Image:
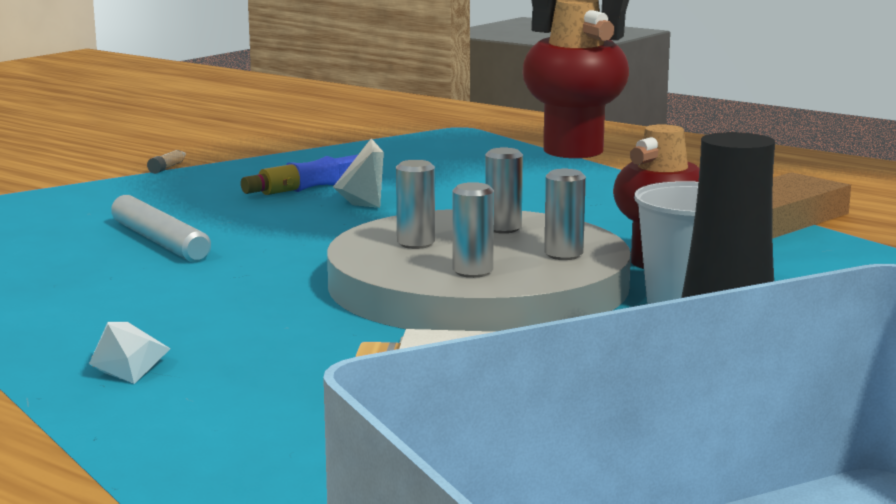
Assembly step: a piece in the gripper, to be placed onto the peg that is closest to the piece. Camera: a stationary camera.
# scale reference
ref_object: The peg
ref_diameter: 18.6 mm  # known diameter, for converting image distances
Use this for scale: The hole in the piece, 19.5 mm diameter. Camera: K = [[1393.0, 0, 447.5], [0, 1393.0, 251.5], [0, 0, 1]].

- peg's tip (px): (565, 172)
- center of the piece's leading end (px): (573, 150)
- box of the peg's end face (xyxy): [550, 168, 581, 176]
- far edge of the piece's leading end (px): (573, 142)
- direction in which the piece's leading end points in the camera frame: [0.00, 0.94, 0.34]
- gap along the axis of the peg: 10.2 mm
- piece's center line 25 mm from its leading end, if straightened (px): (574, 97)
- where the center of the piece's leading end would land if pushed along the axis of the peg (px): (572, 171)
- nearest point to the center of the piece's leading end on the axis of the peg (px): (566, 150)

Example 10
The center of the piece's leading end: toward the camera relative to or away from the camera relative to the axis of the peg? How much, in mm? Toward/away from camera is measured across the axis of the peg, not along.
away, 1.3 mm

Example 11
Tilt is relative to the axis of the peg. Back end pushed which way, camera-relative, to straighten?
Away from the camera.

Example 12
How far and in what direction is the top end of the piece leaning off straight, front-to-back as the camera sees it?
2.8° toward the camera
